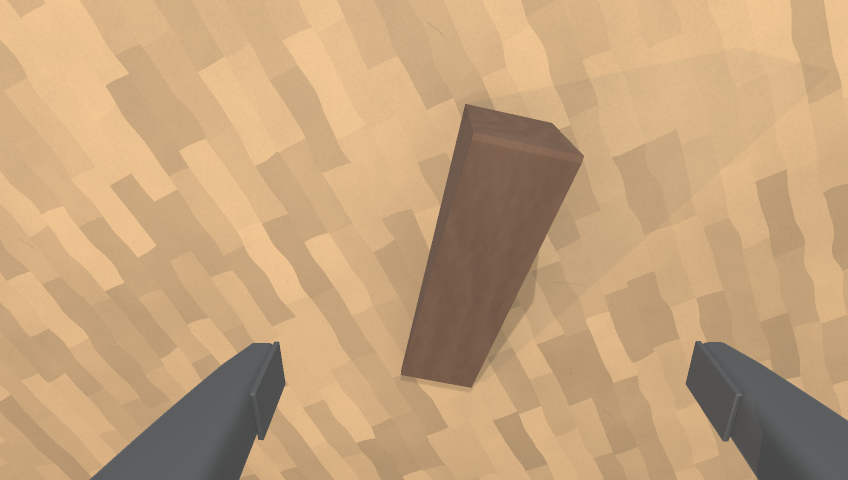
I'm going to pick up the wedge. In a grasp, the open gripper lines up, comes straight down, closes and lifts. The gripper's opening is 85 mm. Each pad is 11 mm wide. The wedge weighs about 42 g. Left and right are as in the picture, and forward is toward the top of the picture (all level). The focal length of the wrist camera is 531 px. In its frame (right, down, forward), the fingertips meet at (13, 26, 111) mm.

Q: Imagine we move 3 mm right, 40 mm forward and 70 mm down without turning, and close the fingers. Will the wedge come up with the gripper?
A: No

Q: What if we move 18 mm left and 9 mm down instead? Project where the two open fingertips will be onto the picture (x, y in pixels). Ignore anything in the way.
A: (216, 336) and (592, 336)

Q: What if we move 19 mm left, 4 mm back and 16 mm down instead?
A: (222, 332) and (575, 332)

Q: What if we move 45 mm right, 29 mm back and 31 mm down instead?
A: (480, 380) and (784, 380)

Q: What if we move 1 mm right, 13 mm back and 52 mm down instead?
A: (332, 293) and (609, 292)

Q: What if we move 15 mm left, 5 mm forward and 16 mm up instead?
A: (175, 394) and (653, 395)

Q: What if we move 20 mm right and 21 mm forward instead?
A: (372, 277) and (816, 275)

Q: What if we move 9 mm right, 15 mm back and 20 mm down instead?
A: (345, 362) and (681, 362)

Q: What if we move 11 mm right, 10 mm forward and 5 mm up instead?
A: (325, 337) and (770, 336)
